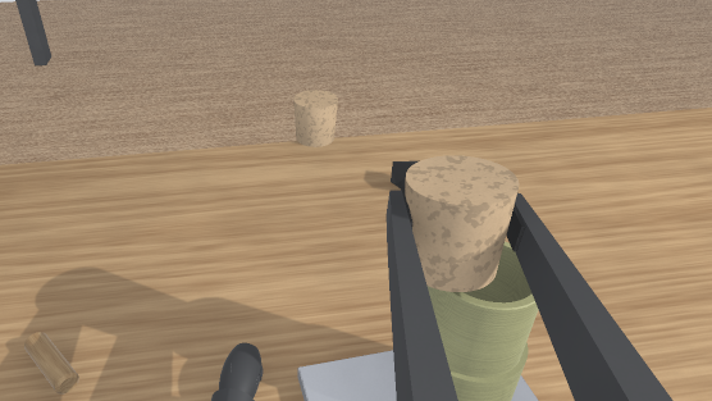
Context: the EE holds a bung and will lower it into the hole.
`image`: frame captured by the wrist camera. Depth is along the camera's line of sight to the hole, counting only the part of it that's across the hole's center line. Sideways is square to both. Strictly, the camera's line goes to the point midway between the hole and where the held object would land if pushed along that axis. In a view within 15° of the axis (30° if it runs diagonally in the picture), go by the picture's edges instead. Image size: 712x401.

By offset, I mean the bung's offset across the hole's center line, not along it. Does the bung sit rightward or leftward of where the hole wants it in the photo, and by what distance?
Leftward, 12.1 mm
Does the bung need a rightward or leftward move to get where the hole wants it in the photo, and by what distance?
Rightward, 12.1 mm
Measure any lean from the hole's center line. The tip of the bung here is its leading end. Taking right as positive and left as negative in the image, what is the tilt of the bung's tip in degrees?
4.1°
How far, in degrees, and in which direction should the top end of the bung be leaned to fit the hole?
4.1° to the right
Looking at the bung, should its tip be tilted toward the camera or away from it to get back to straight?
away
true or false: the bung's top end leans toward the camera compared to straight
false
